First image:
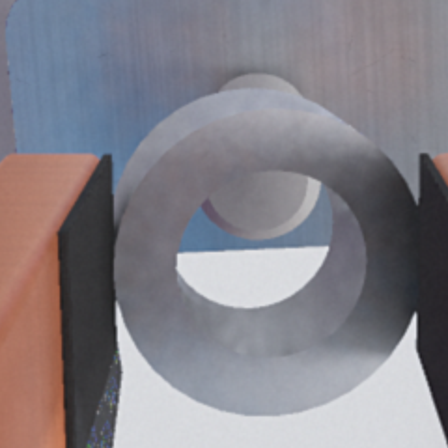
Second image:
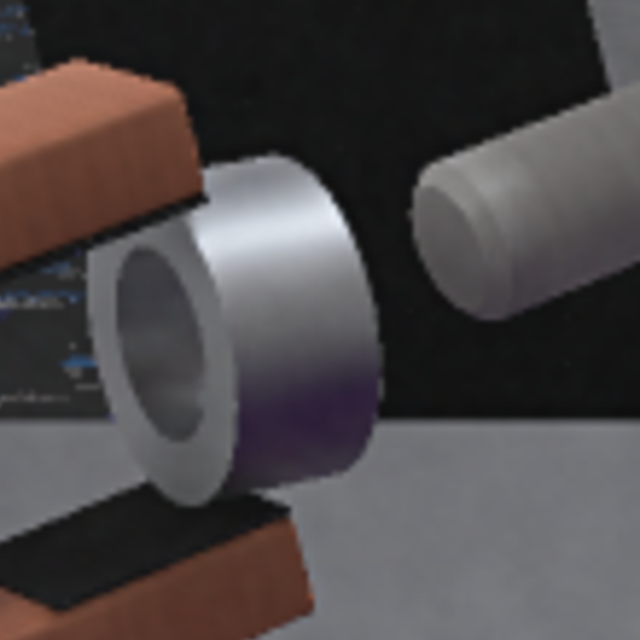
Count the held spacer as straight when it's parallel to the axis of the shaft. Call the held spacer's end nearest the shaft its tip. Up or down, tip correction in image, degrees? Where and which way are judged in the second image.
Up 10°
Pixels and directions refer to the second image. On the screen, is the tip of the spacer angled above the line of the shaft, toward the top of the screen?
No
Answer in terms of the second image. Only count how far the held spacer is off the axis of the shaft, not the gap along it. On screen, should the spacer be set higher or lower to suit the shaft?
higher
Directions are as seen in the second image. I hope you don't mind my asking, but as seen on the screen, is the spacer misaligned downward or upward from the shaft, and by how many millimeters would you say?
Downward, 0.8 mm
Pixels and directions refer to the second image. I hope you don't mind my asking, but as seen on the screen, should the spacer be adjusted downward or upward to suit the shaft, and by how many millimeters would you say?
Upward, 0.8 mm
